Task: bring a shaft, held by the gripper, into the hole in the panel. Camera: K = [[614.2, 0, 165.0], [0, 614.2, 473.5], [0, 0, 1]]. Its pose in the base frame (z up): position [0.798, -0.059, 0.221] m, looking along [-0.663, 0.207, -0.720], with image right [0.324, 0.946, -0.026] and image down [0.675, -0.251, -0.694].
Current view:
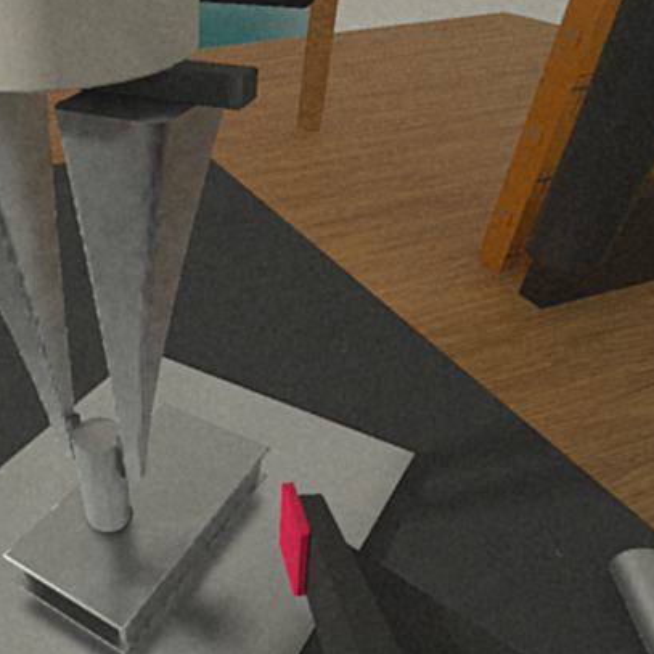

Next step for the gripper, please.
Shift the shaft 0.2 cm farther from the camera. Then push it straight in.

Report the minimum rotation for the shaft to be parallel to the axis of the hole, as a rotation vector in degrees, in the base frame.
[0, 0, 0]

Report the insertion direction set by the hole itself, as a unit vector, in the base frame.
[0.00, 0.00, -1.00]

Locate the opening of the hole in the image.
(109, 514)

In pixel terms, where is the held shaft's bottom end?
(108, 514)

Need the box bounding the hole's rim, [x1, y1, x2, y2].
[85, 496, 133, 532]

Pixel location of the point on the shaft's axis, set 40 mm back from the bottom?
(98, 442)

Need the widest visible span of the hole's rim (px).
47 px

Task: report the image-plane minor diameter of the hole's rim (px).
36 px

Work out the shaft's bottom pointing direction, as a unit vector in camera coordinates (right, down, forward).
[0.03, 0.69, 0.72]

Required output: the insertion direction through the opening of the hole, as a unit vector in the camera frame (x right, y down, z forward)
[0.03, 0.69, 0.72]

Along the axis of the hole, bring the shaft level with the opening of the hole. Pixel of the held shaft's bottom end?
(109, 517)
